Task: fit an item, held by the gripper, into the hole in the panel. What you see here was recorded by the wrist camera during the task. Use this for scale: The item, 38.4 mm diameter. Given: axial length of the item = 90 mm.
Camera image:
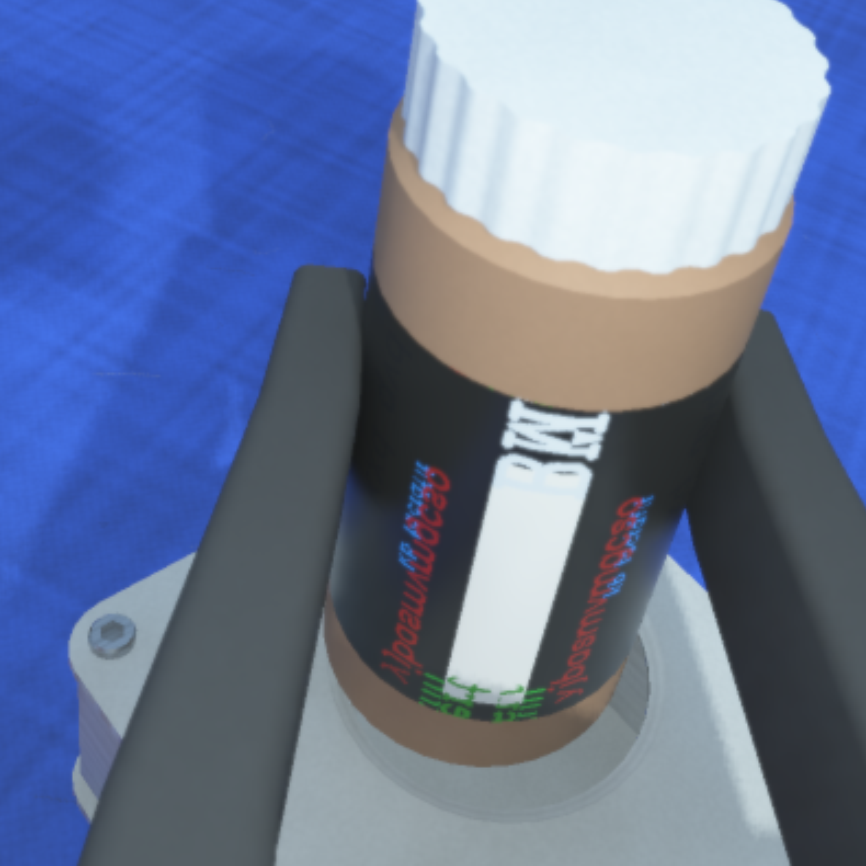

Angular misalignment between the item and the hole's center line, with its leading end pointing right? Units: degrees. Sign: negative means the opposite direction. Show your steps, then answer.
Leading end at (474, 632)
50 mm back along its center line: (544, 355)
If it were straight, that would be at (551, 353)
The difference has a component of 6.5 px left
At about 9.52 px/mm, that's 6.5 / 9.52 = 0.7 mm
Its upper end leans asin(0.7 / 50) = 1° that way, so its leading end points right
So: 1

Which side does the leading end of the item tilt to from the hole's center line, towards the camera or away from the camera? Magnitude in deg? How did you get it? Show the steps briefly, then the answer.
If it were straight, the item would be seen about 35° from end-on
It's seen about 35° from end-on
Its upper end leans 35 - 35 = 0°
So: 0°

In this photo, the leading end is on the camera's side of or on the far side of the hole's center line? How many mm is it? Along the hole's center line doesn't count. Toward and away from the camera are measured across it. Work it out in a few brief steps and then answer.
Leading end at (474, 632), hole at (499, 655)
Gap along the axis ≈ 1.9 mm
Pushed straight in, it lands at (471, 641)
Its miss has a component of 5.4 px away from the camera
Scale that way ≈ 6.73 px/mm
Offset = 5.4 / 6.73 = 0.8 mm
So: Far side, 0.8 mm

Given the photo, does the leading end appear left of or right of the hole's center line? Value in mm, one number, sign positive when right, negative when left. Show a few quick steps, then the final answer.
Leading end at (474, 632), hole at (499, 655)
Gap along the axis ≈ 1.9 mm
Pushed straight in, it lands at (471, 641)
Its miss has a component of 30.7 px left
Scale that way ≈ 7.82 px/mm
Offset = 30.7 / 7.82 = 3.9 mm
So: -3.9

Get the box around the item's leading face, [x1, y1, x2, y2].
[338, 523, 604, 759]

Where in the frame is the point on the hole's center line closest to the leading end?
(502, 646)
